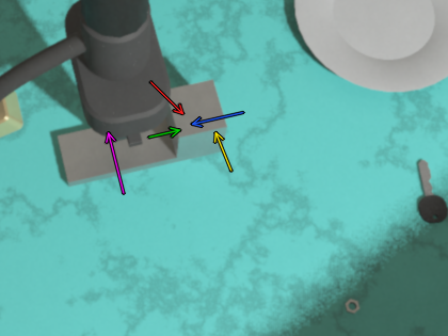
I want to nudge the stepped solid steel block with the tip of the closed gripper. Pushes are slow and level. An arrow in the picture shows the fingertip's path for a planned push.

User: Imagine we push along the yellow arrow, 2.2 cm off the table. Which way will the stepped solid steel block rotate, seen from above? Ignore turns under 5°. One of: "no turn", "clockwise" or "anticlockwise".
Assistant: anticlockwise
